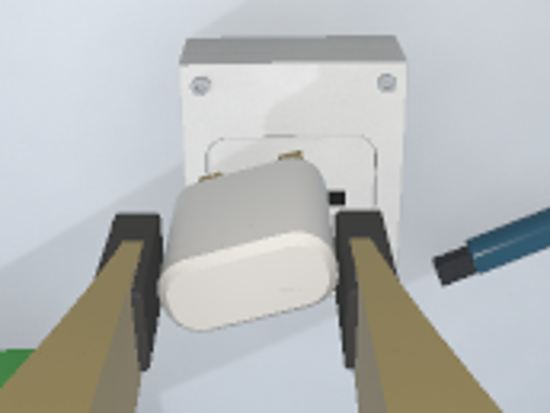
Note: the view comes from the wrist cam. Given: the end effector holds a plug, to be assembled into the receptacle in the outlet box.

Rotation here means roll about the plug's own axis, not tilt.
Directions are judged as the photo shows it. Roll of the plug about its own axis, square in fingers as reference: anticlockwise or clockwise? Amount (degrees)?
16° anticlockwise
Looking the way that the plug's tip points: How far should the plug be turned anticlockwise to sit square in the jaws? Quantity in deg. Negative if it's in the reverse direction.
-16
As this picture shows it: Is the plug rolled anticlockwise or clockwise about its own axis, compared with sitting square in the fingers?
Anticlockwise
